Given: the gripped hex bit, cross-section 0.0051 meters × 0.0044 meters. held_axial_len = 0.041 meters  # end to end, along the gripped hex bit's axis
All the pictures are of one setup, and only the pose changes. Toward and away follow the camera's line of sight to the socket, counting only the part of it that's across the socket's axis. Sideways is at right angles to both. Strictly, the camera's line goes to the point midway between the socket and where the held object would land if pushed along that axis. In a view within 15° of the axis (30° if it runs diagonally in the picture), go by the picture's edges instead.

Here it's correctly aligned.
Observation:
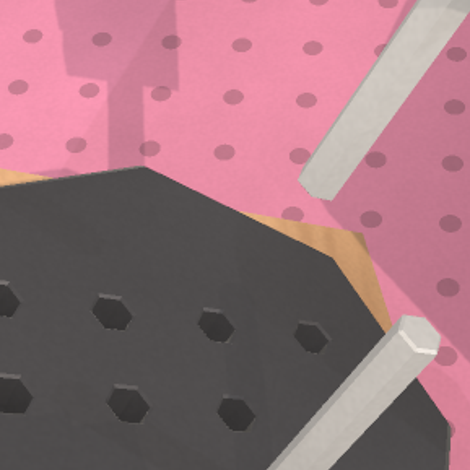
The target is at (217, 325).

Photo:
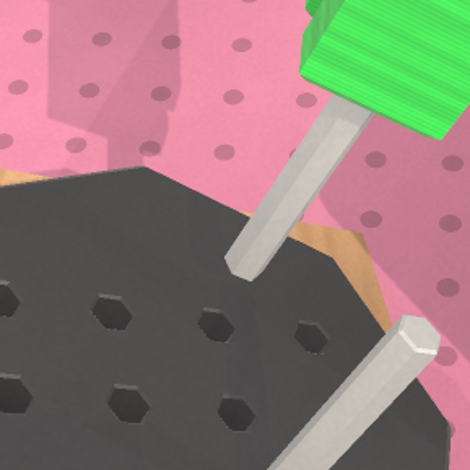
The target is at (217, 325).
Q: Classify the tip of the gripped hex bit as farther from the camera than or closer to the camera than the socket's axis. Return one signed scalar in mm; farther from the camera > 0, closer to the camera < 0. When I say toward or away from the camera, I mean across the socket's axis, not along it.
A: +2.5
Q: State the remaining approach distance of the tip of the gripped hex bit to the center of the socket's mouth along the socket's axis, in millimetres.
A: 8.2 mm

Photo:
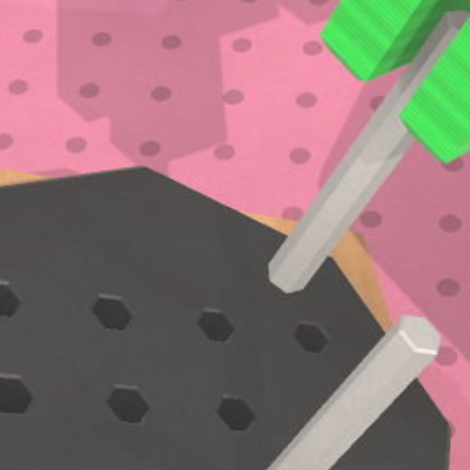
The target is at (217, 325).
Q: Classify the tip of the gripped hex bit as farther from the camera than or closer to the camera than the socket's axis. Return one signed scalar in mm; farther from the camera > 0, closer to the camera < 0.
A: +2.2
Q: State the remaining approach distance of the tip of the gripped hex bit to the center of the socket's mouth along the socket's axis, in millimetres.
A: 10.9 mm

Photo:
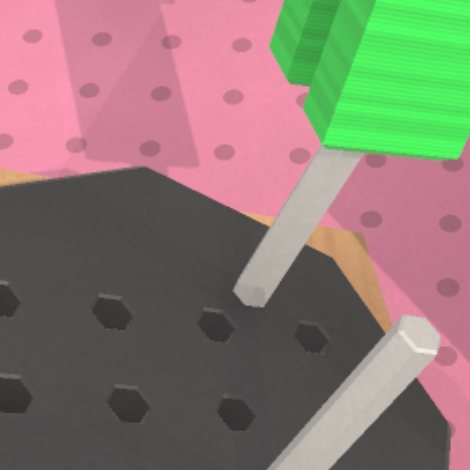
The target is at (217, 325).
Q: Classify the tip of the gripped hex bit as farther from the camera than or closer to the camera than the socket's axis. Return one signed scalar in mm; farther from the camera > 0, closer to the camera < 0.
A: +6.8
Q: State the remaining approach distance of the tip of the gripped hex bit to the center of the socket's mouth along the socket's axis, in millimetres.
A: 1.4 mm

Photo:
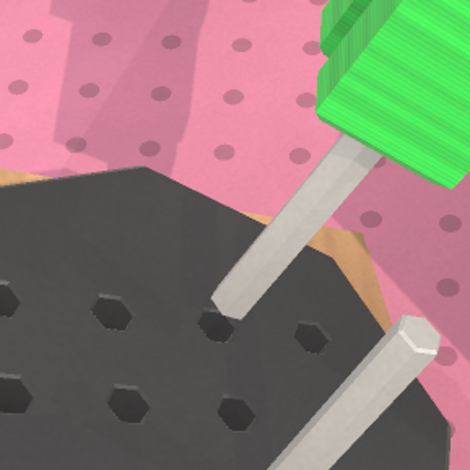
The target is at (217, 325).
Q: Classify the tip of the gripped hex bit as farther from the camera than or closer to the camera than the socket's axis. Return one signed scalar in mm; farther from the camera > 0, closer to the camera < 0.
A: -3.9
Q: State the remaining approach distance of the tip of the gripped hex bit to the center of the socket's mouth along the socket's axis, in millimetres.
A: 7.6 mm

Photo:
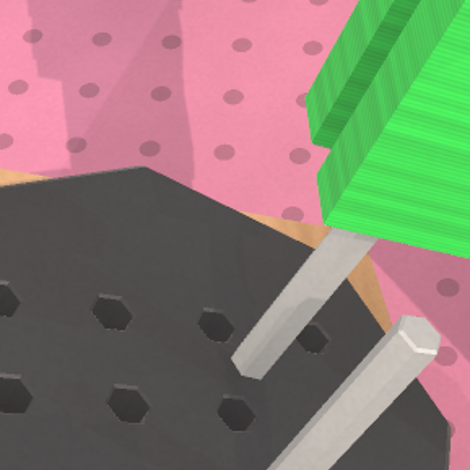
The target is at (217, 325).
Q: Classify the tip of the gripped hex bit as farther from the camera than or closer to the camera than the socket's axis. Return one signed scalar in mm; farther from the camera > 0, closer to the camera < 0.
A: -5.1
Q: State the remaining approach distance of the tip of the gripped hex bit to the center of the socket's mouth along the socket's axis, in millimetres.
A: 2.7 mm
